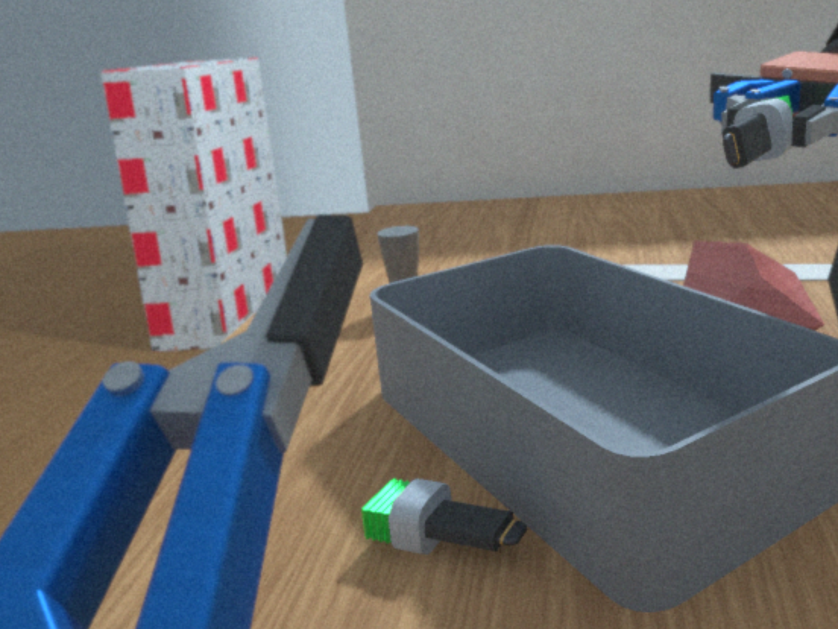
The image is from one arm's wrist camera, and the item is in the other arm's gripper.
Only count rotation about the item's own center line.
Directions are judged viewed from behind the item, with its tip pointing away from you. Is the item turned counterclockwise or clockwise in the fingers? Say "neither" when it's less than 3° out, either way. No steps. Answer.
Clockwise

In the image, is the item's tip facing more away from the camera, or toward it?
Toward

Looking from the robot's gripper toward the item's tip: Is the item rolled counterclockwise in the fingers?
No

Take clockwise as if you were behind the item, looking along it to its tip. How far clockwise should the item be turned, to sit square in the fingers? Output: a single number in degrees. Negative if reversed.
-16

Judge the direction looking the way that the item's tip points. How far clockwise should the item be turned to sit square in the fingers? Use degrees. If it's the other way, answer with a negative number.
-16
